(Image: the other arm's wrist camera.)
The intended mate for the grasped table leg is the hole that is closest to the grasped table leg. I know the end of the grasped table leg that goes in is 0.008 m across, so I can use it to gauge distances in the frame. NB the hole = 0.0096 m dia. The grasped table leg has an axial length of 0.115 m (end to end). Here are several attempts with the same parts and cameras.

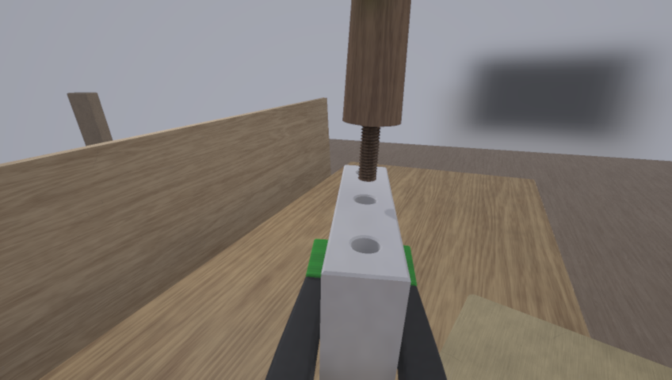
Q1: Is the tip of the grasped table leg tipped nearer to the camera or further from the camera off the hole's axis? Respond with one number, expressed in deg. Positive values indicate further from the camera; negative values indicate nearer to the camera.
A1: 0.0

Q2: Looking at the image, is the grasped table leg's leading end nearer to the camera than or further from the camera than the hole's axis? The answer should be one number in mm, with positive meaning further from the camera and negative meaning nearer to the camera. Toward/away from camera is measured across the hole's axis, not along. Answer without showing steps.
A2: 0.0

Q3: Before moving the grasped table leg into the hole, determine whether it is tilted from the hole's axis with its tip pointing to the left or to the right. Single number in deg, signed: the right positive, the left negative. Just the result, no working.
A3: 0.0

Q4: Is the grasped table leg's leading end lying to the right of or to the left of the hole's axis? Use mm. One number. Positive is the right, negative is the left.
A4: 0.0

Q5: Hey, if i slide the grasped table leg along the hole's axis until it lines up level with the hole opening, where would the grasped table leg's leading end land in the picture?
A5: [365, 199]

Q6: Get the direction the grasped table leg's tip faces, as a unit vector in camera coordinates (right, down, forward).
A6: [-0.04, 0.92, 0.38]

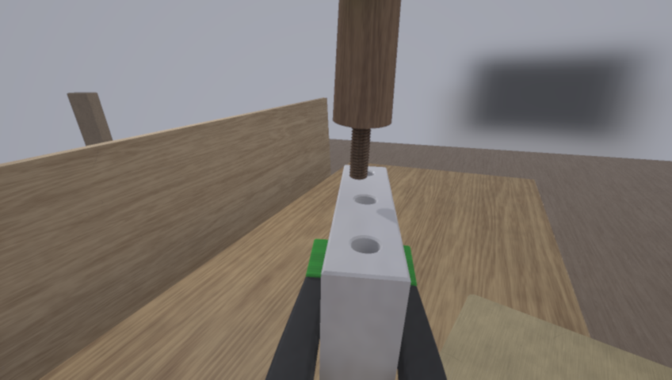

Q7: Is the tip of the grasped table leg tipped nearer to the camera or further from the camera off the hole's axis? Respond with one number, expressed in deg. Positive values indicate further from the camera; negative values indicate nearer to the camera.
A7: 5.7

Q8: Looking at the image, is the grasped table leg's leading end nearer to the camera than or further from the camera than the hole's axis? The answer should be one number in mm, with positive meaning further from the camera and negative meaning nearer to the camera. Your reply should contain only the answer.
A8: 1.1

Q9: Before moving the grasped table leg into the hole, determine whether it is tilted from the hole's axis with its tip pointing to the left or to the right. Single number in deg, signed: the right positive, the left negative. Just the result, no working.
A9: 0.0

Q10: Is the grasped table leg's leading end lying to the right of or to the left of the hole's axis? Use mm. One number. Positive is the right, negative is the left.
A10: -3.8

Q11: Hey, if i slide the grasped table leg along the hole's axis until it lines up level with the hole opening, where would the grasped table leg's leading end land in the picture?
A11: [356, 197]

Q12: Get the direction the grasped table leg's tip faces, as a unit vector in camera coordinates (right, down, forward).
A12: [-0.03, 0.88, 0.47]

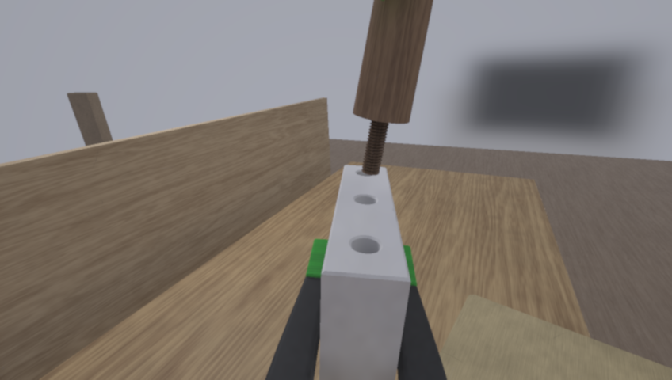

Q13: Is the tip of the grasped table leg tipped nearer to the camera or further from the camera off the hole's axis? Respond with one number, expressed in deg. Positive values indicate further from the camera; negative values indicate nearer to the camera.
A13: 1.2

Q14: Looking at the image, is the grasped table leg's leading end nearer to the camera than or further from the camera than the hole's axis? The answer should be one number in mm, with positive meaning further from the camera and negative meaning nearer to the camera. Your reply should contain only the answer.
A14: 4.9

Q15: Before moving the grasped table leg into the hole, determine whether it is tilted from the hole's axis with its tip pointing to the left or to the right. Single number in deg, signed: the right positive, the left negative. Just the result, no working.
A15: -5.9

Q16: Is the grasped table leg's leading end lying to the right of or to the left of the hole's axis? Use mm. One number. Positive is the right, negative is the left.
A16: 1.1

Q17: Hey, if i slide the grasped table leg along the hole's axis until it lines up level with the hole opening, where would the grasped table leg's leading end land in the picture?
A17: [368, 195]

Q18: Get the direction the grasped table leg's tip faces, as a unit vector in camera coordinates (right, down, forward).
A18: [-0.13, 0.90, 0.41]
